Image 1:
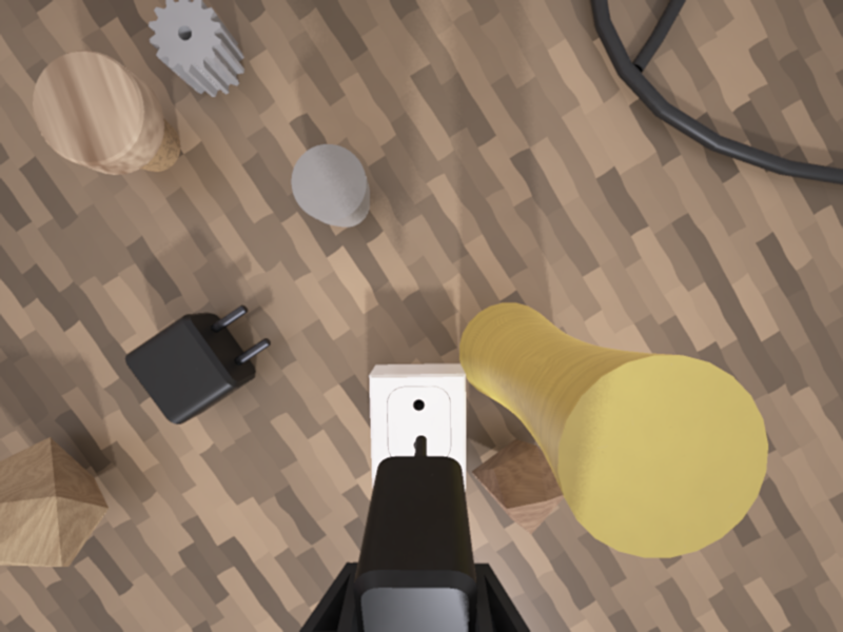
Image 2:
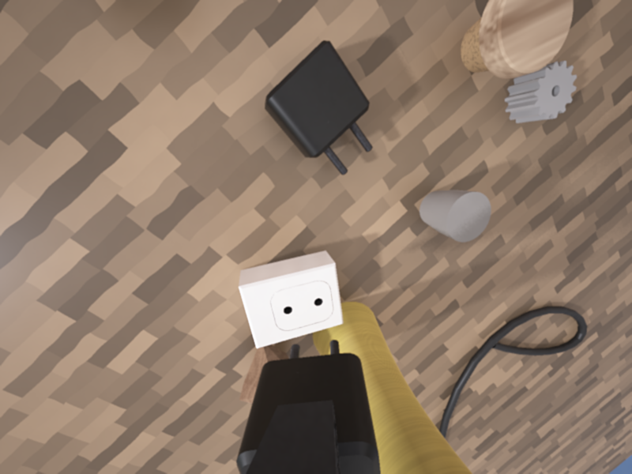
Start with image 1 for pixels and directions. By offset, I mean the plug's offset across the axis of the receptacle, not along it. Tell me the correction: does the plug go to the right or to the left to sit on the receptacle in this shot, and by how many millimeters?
To the left, 1.2 millimeters
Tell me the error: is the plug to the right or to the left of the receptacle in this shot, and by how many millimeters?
To the right, 1.2 millimeters
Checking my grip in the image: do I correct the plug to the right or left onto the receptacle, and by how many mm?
Left, 1.2 mm
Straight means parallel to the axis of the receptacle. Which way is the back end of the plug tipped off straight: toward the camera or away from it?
The back end is tipped away from the camera.
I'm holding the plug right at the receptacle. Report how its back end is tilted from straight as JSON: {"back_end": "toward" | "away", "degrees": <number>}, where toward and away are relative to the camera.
{"back_end": "away", "degrees": 14.4}
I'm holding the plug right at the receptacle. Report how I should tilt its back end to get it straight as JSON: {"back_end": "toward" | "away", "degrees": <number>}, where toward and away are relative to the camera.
{"back_end": "toward", "degrees": 14.4}
